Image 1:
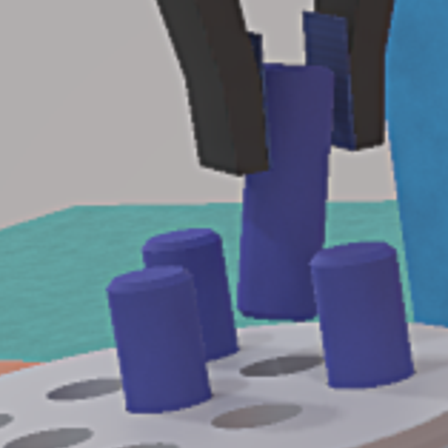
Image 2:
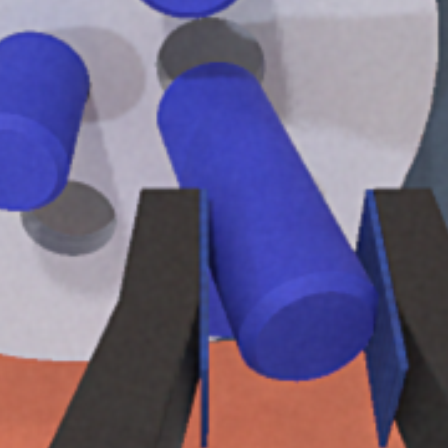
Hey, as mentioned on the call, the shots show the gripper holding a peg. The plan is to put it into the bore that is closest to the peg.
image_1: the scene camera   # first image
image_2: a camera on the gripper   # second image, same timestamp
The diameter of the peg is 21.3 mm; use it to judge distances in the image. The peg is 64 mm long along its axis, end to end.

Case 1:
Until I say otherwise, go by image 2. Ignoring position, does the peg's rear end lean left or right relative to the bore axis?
right
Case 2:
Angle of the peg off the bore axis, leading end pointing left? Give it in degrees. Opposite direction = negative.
+14
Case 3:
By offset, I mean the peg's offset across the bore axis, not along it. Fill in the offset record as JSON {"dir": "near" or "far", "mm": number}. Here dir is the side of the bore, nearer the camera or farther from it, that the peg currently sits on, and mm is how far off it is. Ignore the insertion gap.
{"dir": "far", "mm": 1.6}
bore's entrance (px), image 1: [282, 365]
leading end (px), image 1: [277, 318]
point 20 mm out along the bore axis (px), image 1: [270, 289]
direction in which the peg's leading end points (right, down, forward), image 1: [-0.07, 0.99, 0.11]
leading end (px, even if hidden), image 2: [209, 107]
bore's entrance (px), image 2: [210, 68]
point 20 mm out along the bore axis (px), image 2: [209, 120]
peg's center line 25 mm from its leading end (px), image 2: [243, 181]
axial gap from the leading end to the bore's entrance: 12.6 mm
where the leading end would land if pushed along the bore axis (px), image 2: [209, 75]
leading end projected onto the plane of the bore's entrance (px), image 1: [285, 366]
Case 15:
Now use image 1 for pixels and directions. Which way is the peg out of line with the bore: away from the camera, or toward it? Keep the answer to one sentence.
It is out of line toward the camera.
